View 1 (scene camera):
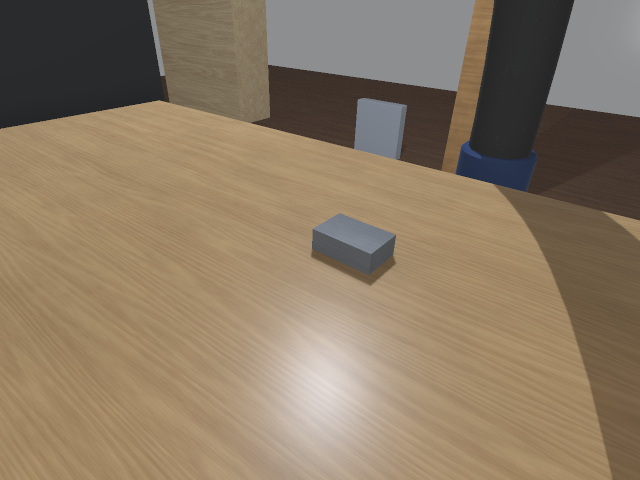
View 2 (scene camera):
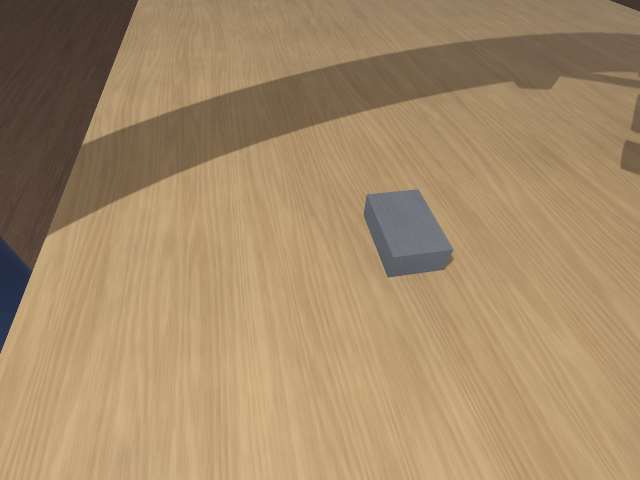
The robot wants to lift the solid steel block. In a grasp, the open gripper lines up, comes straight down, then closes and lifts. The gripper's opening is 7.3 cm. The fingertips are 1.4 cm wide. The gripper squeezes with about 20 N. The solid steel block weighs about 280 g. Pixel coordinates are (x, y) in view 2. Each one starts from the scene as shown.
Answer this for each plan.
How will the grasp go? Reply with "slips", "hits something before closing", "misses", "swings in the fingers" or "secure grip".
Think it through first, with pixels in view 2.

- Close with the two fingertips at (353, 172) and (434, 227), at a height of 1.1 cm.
Way in: a finger hits the solid steel block at (436, 221).
Answer: hits something before closing

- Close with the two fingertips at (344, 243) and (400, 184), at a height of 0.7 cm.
Way in: clear.
The fingers overlap it by 1.2 cm from their tips.
They meet a corner or a slope.
That's too steep for friction to hold.
Answer: slips

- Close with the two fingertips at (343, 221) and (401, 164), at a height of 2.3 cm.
Way in: clear.
Between the pads: nothing. They close 0.5 cm short of it.
Answer: misses
